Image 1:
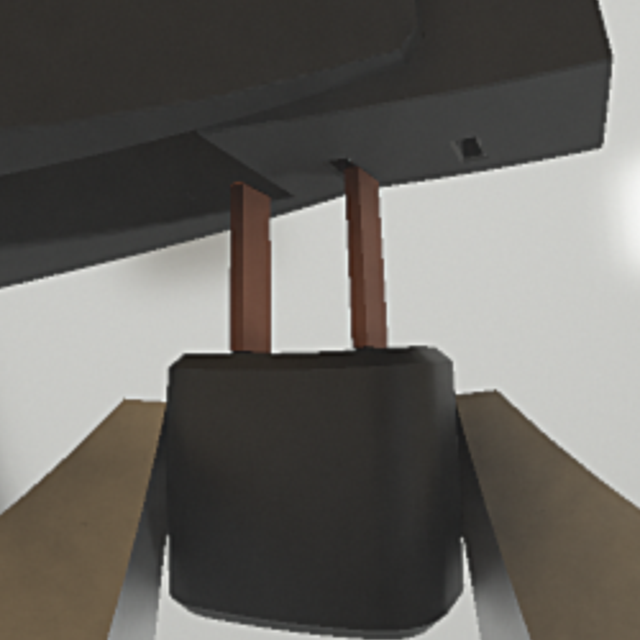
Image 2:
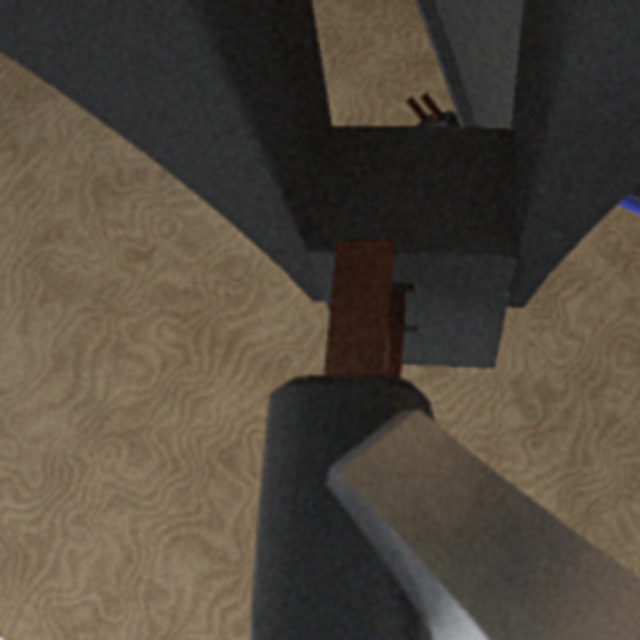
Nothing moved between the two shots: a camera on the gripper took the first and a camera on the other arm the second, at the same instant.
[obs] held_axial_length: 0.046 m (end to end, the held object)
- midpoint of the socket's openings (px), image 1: (406, 161)
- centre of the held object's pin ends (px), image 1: (304, 180)
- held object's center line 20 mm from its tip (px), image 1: (309, 370)
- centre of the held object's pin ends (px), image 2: (374, 269)
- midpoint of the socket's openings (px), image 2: (390, 310)
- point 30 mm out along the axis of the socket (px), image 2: (377, 531)
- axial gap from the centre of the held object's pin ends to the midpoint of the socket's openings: 0.2 mm
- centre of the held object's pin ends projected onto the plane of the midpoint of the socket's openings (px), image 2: (374, 268)
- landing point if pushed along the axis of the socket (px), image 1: (304, 179)
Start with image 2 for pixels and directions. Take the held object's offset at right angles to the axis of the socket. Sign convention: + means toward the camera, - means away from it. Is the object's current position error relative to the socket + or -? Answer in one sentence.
The error is +.
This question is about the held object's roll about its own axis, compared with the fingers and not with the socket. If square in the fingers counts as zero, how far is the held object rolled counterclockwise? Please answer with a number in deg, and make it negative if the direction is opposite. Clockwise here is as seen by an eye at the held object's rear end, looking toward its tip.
+24
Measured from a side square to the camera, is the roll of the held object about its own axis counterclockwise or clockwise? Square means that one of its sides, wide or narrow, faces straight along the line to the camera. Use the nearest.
counterclockwise
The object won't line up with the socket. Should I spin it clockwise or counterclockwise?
Spin it 3° clockwise.
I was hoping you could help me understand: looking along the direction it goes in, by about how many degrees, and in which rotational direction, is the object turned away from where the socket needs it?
3° counterclockwise
